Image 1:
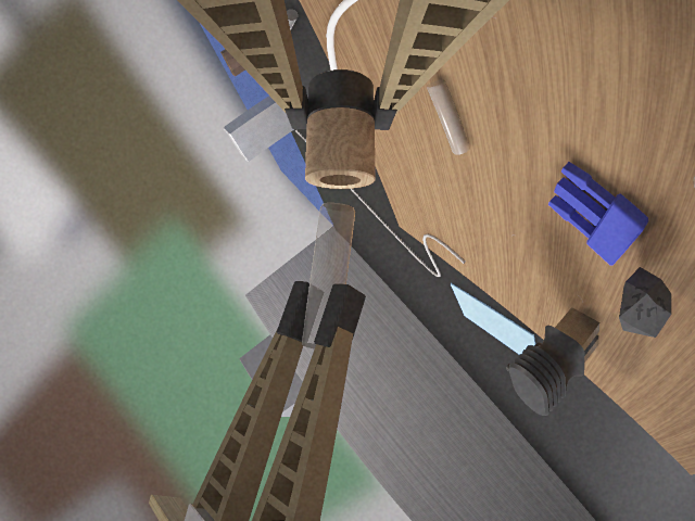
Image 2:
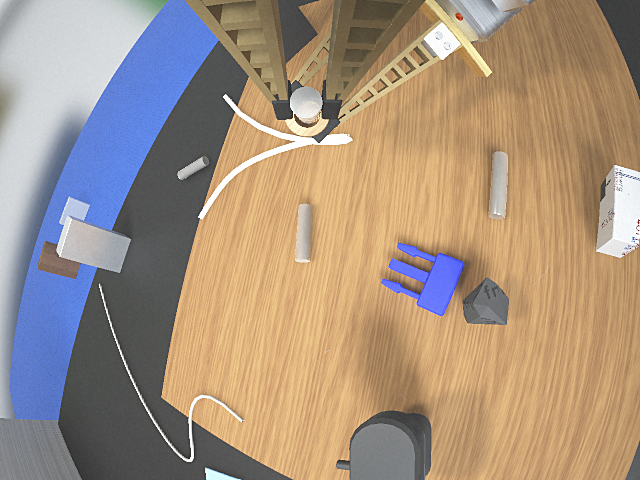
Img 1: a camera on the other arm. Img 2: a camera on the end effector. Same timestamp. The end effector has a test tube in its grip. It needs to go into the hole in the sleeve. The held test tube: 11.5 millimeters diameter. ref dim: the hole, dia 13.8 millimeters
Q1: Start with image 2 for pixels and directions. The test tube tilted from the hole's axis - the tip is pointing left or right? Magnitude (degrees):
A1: right, 2.6°

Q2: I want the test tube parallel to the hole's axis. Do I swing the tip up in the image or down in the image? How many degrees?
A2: up, 7.1°

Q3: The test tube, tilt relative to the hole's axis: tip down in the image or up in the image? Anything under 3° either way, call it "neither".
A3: down
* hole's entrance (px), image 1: [340, 180]
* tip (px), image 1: [338, 207]
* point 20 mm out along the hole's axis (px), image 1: [339, 240]
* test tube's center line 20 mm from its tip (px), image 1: [330, 268]
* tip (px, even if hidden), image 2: [309, 112]
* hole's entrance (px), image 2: [307, 114]
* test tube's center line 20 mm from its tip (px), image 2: [308, 108]
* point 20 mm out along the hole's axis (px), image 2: [307, 116]
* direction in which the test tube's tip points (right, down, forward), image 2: [0.02, -0.30, 0.95]
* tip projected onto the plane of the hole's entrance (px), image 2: [308, 111]
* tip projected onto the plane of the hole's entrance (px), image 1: [338, 179]
